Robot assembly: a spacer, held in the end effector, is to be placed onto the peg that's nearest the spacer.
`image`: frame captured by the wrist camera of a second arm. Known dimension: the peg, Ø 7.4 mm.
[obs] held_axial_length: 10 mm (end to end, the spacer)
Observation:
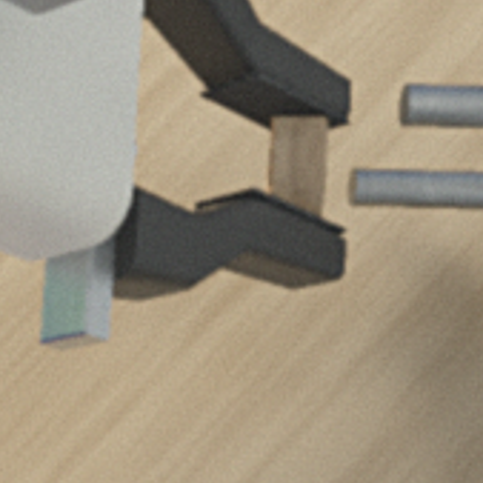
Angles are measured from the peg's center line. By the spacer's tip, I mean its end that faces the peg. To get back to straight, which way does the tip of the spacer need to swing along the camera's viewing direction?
Away from the camera
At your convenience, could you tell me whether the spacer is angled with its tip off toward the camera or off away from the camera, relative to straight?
Toward
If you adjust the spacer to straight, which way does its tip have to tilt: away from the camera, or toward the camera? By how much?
Away from the camera, 8 degrees
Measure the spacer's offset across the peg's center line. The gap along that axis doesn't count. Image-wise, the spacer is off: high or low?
High
